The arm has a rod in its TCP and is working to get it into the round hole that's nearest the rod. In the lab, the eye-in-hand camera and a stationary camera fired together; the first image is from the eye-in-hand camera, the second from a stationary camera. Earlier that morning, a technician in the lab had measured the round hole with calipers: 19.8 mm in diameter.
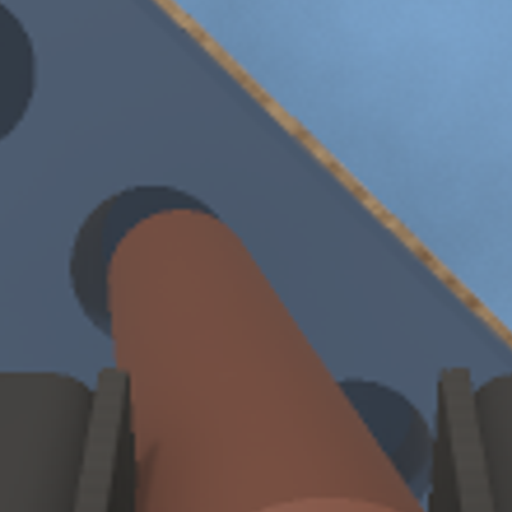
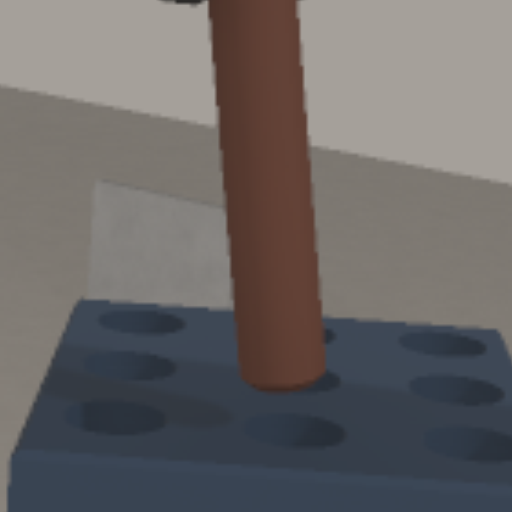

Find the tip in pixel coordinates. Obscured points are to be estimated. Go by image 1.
(179, 278)
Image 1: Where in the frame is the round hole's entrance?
(152, 268)
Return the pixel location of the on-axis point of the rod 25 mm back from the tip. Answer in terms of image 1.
(198, 330)
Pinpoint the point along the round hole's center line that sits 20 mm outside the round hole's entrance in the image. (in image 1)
(134, 292)
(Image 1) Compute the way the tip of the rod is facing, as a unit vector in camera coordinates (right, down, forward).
[-0.14, -0.06, 0.99]
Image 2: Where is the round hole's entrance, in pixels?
(294, 430)
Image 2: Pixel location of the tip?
(283, 381)
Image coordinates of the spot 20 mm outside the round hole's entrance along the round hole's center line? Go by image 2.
(302, 325)
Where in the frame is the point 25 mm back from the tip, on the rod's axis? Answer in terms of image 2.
(272, 250)
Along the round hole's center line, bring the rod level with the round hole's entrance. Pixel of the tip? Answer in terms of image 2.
(279, 434)
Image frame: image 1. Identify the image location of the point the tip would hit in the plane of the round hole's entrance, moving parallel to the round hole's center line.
(186, 267)
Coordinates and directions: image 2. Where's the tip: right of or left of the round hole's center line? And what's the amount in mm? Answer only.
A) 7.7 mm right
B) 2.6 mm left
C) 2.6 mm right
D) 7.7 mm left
B
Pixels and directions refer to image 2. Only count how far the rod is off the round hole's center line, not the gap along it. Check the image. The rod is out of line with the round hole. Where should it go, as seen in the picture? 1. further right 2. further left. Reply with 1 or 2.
1
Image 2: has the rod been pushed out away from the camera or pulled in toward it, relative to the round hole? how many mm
pulled in toward the camera, 3.0 mm
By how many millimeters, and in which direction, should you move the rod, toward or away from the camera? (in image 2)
3.0 mm away from the camera
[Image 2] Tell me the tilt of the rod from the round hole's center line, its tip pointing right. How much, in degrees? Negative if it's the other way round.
9
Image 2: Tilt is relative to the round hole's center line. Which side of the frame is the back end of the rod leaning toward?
Left
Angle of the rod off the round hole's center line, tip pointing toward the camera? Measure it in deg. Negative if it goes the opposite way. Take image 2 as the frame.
-3
